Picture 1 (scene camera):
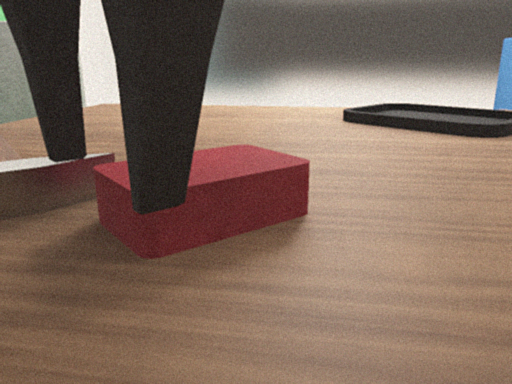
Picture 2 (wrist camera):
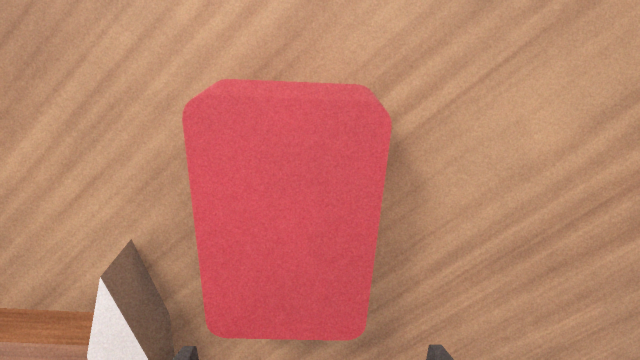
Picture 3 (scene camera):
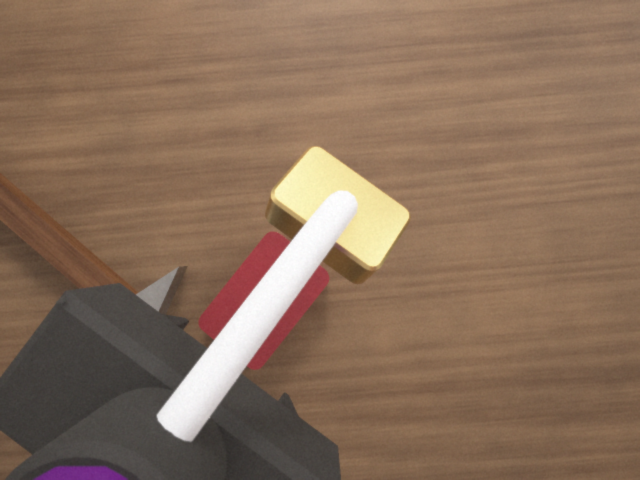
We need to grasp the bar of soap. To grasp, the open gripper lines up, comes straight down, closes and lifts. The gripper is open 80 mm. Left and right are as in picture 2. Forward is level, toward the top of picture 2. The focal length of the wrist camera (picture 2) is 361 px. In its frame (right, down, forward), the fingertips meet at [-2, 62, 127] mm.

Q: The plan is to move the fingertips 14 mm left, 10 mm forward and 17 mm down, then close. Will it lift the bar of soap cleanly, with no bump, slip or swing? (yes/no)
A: yes

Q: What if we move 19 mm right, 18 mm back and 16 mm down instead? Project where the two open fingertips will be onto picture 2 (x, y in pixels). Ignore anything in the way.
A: [262, 354] and [456, 353]
